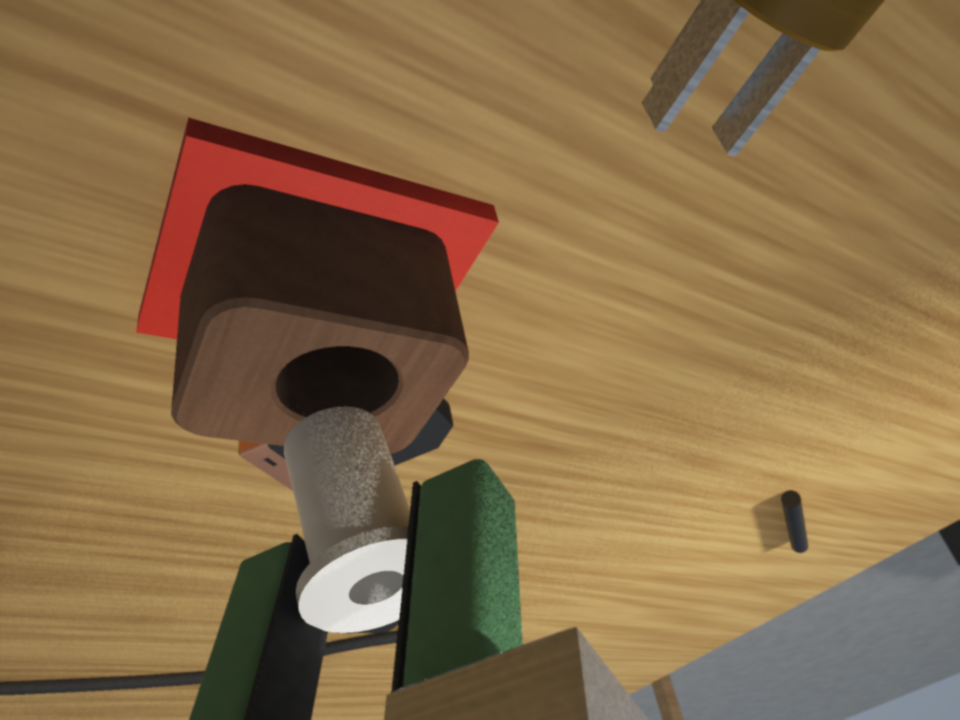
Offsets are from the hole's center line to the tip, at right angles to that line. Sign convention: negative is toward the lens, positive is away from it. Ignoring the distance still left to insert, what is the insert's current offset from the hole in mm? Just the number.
2.2

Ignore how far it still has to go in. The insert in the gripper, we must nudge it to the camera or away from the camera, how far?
To the camera, 2.2 mm.

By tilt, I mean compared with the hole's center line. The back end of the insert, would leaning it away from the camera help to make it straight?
Yes

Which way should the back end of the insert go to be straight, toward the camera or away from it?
Away from the camera, by 8°.

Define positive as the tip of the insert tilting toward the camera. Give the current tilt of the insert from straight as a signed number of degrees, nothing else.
-8

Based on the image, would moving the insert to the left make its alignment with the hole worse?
Yes

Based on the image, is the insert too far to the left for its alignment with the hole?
Yes

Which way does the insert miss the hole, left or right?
left

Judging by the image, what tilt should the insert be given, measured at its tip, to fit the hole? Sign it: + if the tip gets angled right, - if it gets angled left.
9°

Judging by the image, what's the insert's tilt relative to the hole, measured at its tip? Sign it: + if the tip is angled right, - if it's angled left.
-9°

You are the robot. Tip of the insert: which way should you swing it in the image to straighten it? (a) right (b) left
a
